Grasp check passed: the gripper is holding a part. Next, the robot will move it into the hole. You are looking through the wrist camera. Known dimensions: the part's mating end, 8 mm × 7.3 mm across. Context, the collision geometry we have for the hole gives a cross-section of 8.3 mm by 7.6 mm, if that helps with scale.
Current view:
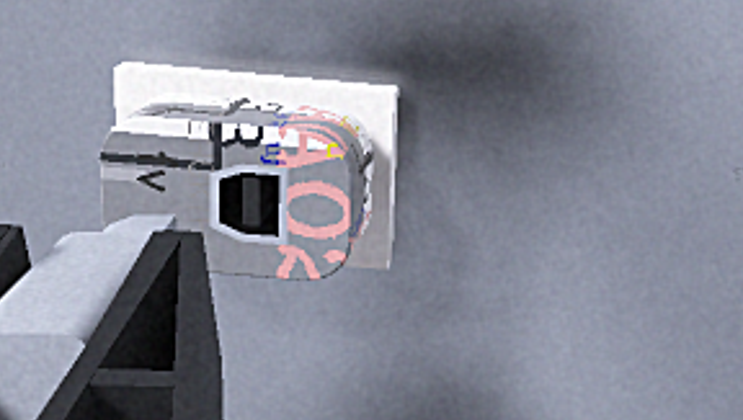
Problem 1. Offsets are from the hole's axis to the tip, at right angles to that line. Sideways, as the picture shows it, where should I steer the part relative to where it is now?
Further right
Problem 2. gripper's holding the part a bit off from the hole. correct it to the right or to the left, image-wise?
to the right
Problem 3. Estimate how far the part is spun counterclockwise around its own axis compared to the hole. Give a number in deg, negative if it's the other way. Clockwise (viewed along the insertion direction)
3
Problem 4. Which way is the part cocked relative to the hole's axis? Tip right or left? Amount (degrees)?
Left, 5 degrees
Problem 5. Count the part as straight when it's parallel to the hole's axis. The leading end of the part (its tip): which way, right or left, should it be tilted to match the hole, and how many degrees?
Right, 5°
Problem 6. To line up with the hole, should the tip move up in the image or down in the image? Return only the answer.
Down
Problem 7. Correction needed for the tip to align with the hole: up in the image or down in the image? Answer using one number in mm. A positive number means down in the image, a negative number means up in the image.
1.0
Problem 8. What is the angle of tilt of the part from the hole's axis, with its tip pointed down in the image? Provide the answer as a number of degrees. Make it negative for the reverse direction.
2
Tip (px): (145, 247)
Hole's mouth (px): (249, 203)
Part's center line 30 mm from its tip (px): (65, 345)
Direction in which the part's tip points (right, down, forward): [-0.12, -0.29, 0.95]
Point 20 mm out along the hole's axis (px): (201, 257)
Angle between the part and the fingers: 15 degrees
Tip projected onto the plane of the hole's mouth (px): (196, 196)
